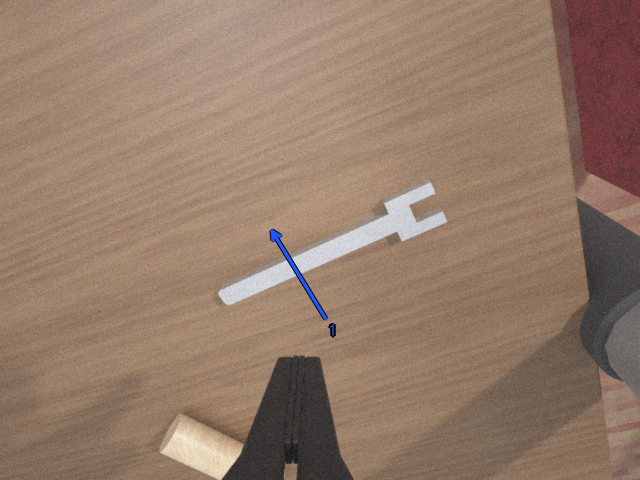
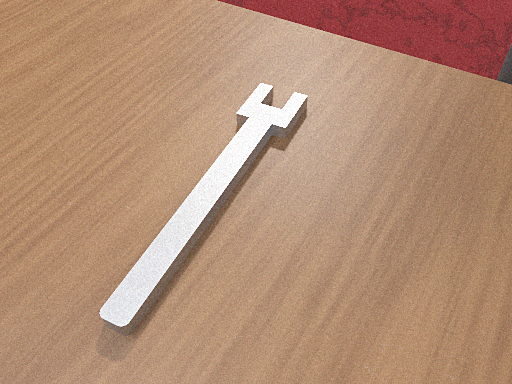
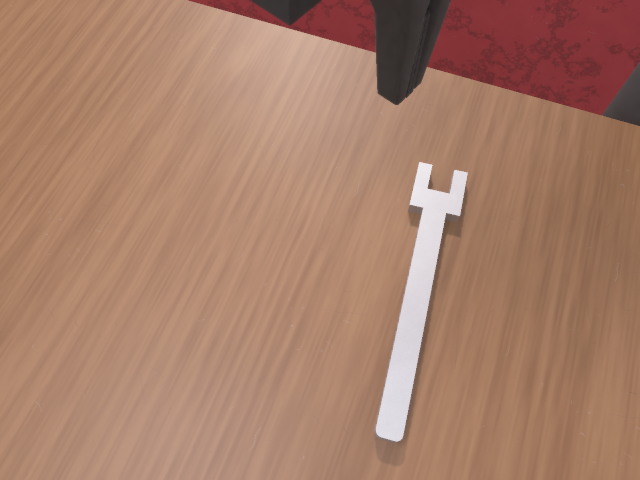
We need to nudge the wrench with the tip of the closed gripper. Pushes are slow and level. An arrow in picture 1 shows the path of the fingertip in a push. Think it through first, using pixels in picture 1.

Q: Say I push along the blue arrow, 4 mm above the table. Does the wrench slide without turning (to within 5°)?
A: Center of mass: [333, 246]
Path: [325, 318] to [272, 231]
Looking along the push, its line passes 31 mm left of the center of mass.
Pushing on the left turns it clockwise.
Answer: No.
